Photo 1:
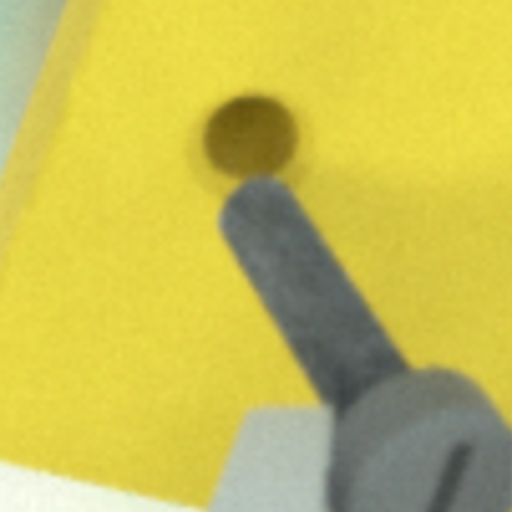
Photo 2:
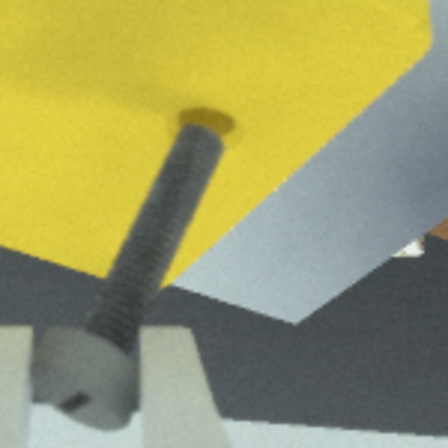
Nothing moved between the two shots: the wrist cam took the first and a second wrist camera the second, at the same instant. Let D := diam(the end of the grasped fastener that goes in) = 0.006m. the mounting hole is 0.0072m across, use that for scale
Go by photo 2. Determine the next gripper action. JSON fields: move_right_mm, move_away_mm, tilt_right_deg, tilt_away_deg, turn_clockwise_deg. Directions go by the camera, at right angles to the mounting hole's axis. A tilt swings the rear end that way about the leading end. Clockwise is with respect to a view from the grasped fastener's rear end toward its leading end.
{"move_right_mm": 0.2, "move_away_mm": 3.4, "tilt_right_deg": 17, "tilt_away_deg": 0, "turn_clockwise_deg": 0}
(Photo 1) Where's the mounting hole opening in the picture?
(251, 147)
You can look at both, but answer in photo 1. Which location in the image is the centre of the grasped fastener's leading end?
(255, 211)
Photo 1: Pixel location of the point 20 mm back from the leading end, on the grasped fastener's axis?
(354, 368)
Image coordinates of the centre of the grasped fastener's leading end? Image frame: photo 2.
(202, 138)
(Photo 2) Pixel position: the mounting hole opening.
(204, 130)
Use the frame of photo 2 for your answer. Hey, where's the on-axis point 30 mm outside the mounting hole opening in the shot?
(180, 374)
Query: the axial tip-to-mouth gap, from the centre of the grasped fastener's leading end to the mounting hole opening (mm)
3 mm
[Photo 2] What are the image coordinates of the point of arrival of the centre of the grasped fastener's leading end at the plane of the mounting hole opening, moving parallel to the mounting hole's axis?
(205, 115)
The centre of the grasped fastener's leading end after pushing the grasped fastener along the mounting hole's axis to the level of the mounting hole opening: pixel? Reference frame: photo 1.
(255, 187)
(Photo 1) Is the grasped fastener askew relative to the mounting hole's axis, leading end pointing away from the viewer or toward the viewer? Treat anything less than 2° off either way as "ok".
ok
